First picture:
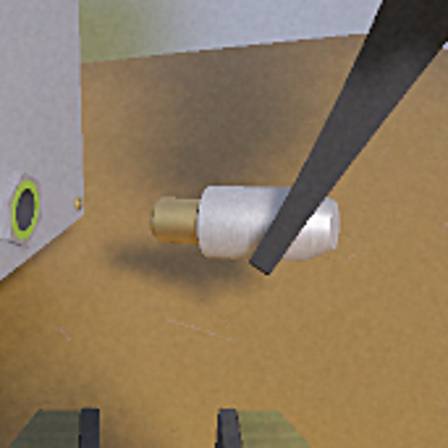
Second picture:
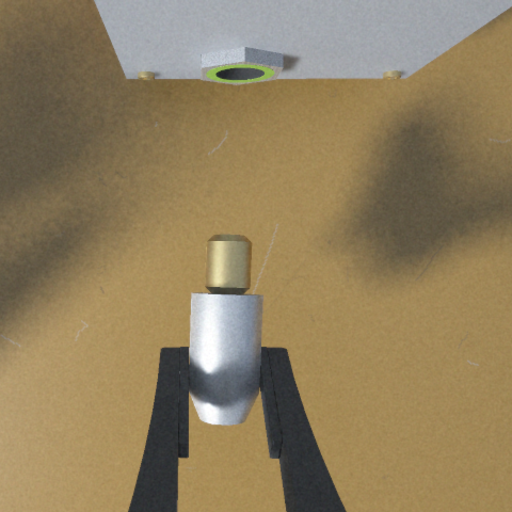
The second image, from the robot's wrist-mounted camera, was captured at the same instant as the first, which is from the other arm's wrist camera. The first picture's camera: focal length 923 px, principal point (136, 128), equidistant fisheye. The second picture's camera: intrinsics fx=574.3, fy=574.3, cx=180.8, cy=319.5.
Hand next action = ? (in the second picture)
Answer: Swing the grasped connector's rear end 5 degrees away from the viewer, pivoting on its tip. Shift the grasped connector 2.0 mm to the right and 2.4 mm away from the viewer. Then slide it straight in.
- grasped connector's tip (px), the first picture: (155, 220)
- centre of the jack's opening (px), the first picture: (25, 209)
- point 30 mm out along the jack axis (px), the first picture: (131, 222)
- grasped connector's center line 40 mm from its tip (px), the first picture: (314, 224)
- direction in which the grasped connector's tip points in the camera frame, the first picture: [-0.92, 0.01, 0.39]
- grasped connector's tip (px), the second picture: (229, 235)
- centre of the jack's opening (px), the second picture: (240, 74)
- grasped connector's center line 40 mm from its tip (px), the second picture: (223, 400)
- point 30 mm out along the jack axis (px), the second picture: (238, 205)
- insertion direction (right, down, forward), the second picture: [0.00, -0.99, -0.16]
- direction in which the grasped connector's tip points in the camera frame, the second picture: [0.03, -1.00, -0.07]
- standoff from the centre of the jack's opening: 37.3 mm
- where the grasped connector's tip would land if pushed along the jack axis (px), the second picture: (231, 71)
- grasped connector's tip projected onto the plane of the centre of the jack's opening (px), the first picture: (21, 204)
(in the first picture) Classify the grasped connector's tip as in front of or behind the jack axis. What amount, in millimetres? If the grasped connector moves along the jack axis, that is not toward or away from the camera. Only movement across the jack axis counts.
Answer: in front, 2.8 mm
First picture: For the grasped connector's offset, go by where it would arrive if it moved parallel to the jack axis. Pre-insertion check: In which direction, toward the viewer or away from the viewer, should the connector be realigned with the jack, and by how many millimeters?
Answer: Away from the viewer, 2.8 mm
